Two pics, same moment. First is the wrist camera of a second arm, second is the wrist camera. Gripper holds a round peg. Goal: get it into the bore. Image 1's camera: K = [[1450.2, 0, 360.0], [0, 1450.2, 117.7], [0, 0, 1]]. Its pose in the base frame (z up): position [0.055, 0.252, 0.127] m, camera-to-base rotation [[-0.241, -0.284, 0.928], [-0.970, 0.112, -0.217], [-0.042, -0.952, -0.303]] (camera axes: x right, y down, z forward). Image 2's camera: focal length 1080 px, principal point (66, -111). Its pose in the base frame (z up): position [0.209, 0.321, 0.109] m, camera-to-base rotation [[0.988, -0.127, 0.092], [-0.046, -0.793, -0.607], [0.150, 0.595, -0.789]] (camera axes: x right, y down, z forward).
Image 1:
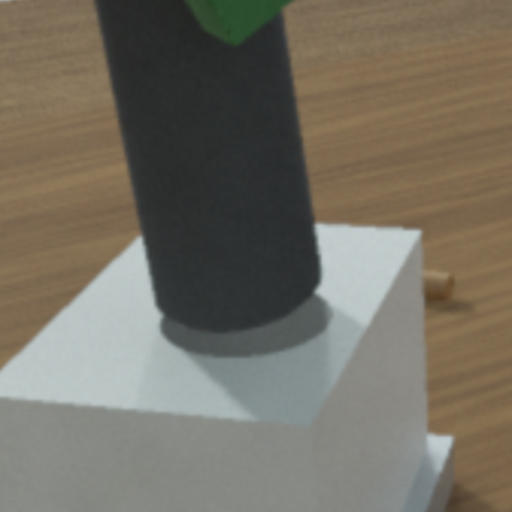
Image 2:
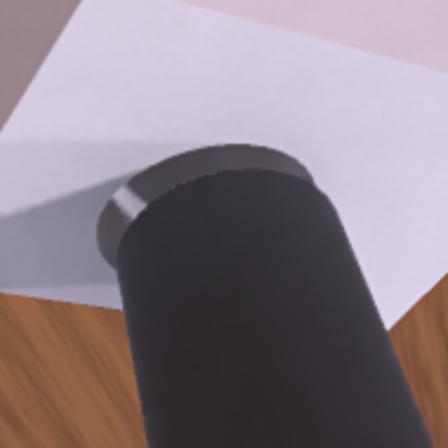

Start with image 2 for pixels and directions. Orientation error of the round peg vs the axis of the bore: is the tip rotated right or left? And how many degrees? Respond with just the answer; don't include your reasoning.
Right, 1°
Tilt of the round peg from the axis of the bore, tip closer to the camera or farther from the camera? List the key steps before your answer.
If it were straight, the round peg would be seen about 57° from end-on
It's seen about 51° from end-on
Its back end leans 57 - 51 = 6° closer to the camera, so its tip points farther from the camera
Answer: Farther
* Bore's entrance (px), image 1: (246, 317)
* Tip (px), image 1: (240, 295)
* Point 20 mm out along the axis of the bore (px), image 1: (236, 175)
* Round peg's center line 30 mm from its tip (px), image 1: (203, 84)
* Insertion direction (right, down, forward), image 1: [0.04, 0.95, 0.30]
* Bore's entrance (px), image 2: (207, 219)
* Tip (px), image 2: (225, 238)
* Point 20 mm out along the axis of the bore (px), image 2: (265, 411)
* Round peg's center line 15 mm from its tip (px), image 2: (265, 374)
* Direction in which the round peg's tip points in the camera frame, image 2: [-0.11, -0.52, 0.85]
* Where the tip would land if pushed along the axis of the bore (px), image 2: (217, 215)
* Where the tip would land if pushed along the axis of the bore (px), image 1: (242, 314)
